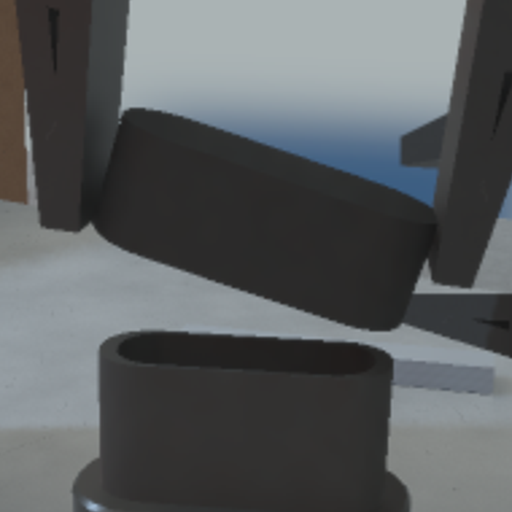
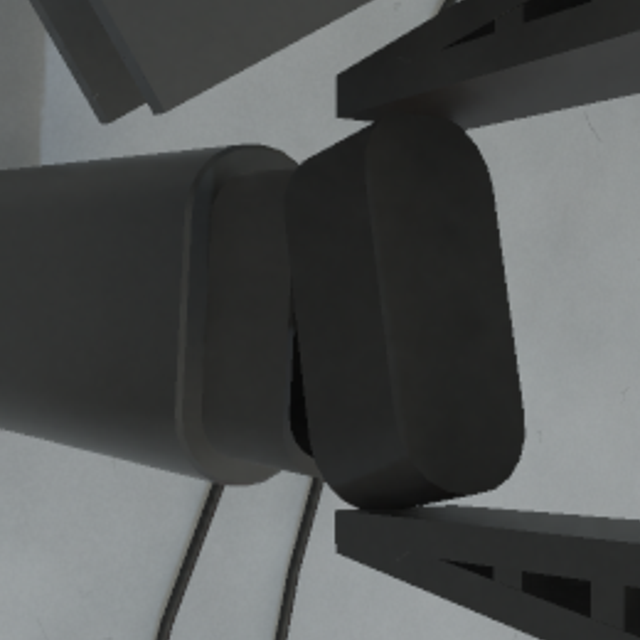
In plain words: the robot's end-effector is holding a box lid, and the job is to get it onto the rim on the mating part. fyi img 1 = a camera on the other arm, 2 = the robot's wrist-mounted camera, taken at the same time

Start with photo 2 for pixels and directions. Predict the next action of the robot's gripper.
Swing the box lid's rear end 16.1° down in the image, pivoting on its leading end. Shift the box lid 3.7 mm farther from the camera. Then guide it straight on.
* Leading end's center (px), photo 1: [248, 270]
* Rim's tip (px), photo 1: [246, 353]
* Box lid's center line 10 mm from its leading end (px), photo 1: [274, 192]
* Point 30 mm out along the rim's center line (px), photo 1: [253, 95]
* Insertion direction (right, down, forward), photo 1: [-0.04, 0.96, 0.28]
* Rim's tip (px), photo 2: [336, 323]
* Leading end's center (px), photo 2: [359, 329]
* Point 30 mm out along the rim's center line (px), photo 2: [528, 337]
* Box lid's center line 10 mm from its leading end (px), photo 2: [422, 306]
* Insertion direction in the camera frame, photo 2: [-0.52, -0.09, 0.85]
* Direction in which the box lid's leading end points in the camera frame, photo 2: [-0.53, 0.19, 0.83]
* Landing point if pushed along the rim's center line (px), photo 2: [308, 325]
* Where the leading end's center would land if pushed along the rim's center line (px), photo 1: [246, 342]

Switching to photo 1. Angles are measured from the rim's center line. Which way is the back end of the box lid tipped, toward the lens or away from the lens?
Toward the lens

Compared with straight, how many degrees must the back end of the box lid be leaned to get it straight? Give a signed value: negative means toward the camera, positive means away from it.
+2.9°

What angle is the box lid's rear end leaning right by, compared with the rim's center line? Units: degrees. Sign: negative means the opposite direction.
15.8

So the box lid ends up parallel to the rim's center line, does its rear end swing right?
No
